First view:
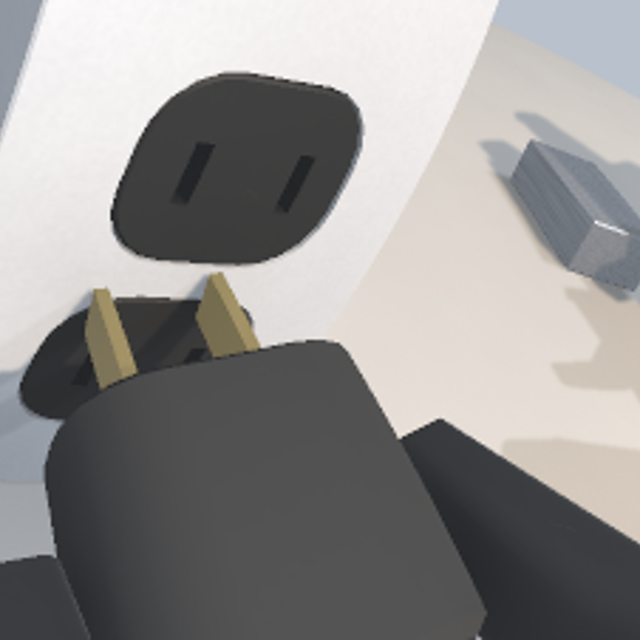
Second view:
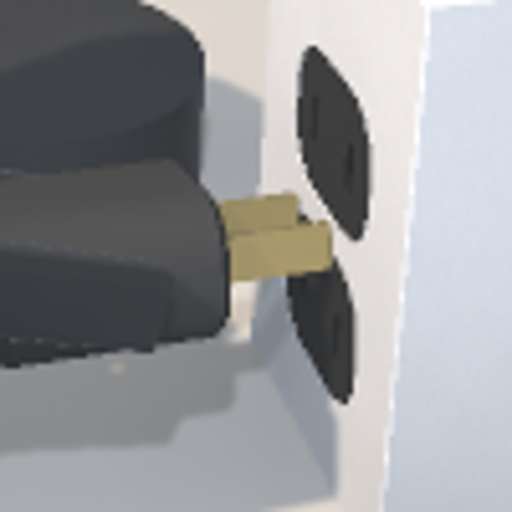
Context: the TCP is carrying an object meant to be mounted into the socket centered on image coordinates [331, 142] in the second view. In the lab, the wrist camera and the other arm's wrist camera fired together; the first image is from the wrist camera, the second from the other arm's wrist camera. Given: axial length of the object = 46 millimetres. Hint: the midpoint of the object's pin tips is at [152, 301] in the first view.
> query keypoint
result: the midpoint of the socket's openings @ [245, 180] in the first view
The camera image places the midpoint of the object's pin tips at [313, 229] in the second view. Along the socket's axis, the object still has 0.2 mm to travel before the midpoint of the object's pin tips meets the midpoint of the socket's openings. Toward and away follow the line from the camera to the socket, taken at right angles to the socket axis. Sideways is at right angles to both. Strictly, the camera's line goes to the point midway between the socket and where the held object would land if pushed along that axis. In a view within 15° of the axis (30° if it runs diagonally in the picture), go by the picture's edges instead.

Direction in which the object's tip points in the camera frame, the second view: [0.96, -0.09, 0.26]
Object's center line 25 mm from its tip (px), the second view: [136, 253]
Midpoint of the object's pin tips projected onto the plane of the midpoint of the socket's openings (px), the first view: [152, 300]
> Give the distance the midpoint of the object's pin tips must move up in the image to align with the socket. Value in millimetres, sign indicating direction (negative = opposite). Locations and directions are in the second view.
+11.0
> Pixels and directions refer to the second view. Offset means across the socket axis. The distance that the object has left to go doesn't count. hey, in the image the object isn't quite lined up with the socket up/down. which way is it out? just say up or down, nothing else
down
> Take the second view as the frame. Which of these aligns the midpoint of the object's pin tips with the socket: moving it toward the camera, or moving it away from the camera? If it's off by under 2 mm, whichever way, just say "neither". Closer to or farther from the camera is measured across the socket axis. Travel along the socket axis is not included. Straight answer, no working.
Toward
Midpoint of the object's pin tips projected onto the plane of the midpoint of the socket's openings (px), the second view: [315, 228]
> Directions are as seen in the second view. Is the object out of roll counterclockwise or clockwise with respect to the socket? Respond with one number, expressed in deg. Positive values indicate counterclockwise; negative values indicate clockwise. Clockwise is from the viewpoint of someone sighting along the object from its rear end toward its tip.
+14
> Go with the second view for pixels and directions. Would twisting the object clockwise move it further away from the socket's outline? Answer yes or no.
No
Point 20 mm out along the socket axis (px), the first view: [340, 322]
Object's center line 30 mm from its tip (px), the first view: [245, 548]
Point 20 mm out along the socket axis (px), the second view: [185, 161]
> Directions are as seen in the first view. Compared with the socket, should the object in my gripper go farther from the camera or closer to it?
It should go closer to the camera.
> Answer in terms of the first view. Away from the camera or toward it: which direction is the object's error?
Away from the camera.
